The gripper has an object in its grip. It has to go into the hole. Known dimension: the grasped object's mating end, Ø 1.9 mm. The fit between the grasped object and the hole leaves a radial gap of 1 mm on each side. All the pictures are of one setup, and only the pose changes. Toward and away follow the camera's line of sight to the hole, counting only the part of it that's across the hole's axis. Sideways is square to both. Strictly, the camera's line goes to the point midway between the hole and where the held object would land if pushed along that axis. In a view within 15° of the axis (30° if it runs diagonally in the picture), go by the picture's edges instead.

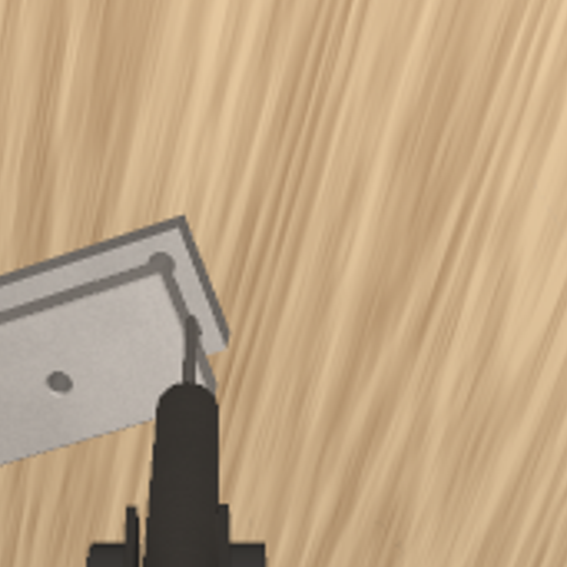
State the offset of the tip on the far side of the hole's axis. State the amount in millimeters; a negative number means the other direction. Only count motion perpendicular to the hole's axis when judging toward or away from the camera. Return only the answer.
-24.0
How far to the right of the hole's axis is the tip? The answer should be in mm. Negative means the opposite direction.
15.8
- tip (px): (191, 314)
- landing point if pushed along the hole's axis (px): (196, 300)
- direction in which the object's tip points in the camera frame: [0.00, -0.46, 0.89]

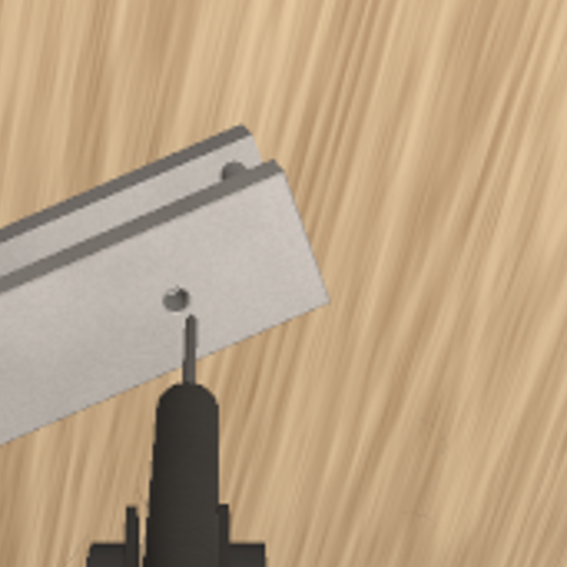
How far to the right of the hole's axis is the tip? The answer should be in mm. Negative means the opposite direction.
1.2
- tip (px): (191, 314)
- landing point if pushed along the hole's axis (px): (183, 299)
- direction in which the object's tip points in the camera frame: [0.00, -0.46, 0.89]

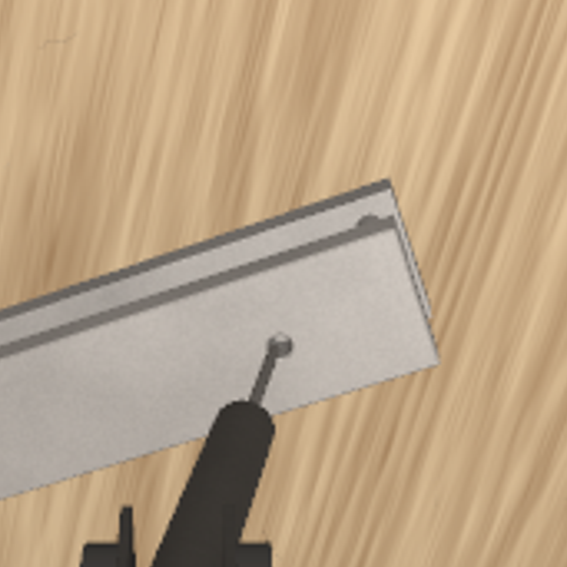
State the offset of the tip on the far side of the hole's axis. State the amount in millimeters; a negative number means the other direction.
-2.4
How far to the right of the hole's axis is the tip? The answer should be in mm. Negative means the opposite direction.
-0.6
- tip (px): (276, 344)
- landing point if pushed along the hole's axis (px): (277, 333)
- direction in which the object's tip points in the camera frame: [0.16, -0.40, 0.90]

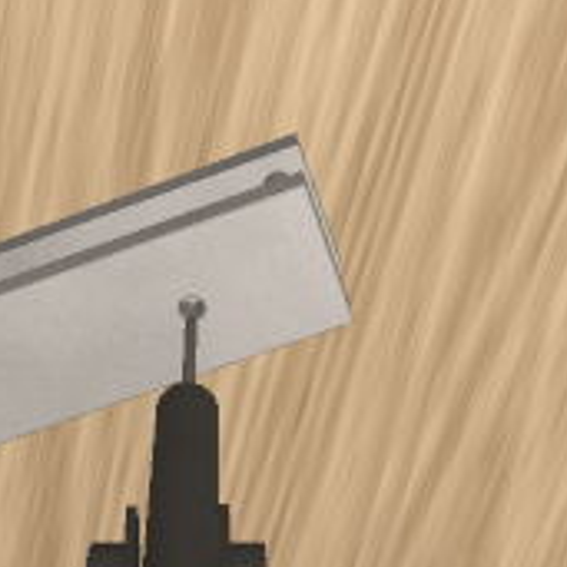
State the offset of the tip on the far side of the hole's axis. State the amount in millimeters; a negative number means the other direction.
0.0
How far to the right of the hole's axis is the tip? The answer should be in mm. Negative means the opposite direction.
0.0
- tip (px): (191, 314)
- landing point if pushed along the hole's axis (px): (191, 309)
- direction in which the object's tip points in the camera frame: [0.00, -0.46, 0.89]

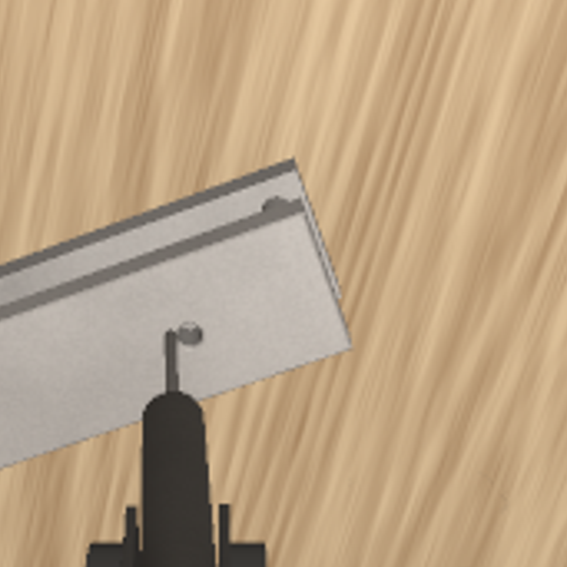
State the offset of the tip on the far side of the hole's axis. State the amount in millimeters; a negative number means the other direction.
-1.0
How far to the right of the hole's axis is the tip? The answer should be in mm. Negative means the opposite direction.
-3.2
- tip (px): (170, 329)
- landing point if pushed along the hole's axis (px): (170, 329)
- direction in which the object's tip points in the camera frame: [-0.04, -0.43, 0.90]

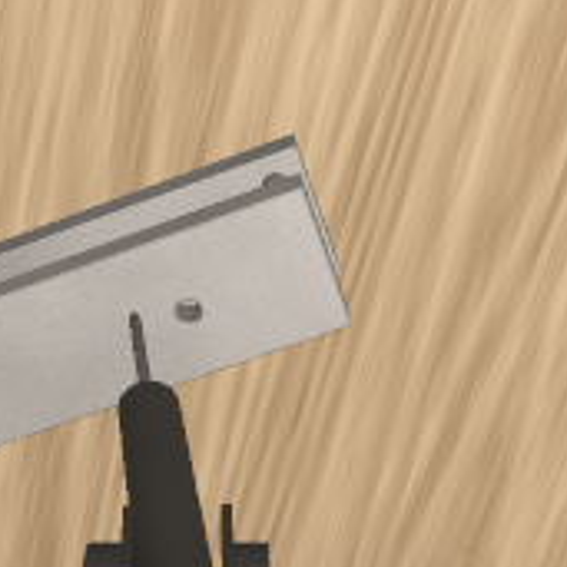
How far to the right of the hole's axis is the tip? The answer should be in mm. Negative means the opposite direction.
-8.7
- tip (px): (133, 311)
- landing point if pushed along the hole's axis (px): (134, 308)
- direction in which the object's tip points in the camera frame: [-0.11, -0.47, 0.88]

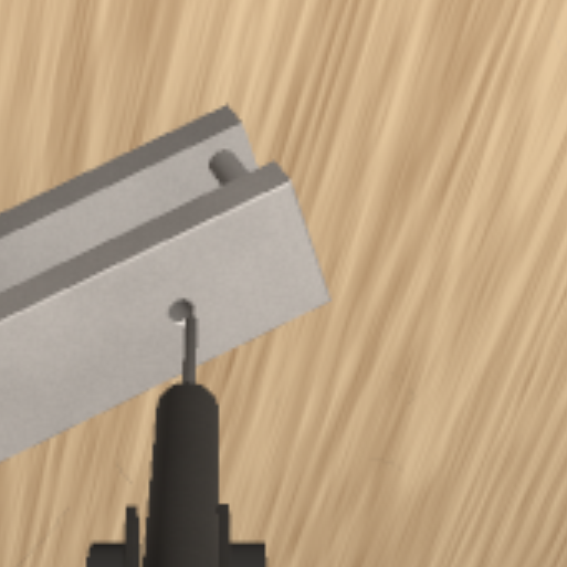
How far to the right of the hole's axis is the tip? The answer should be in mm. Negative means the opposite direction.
1.2
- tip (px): (191, 314)
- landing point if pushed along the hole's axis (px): (187, 308)
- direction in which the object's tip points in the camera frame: [0.00, -0.46, 0.89]

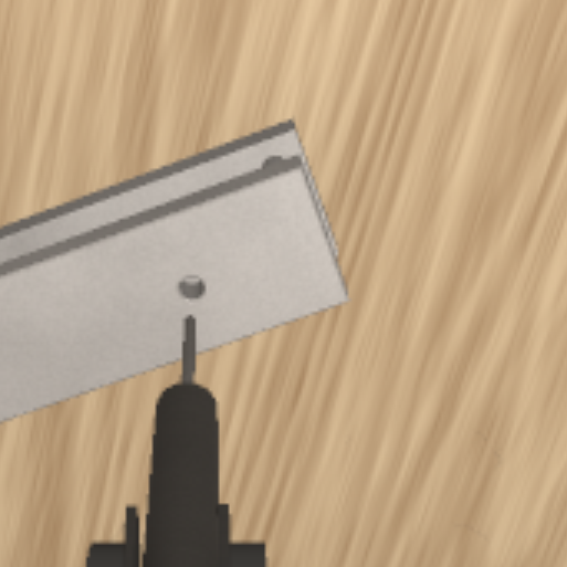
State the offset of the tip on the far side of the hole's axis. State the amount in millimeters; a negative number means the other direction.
0.5
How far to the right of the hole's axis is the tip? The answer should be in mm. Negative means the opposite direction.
0.0
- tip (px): (190, 315)
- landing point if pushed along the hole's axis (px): (191, 291)
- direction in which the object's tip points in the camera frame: [0.00, -0.46, 0.89]
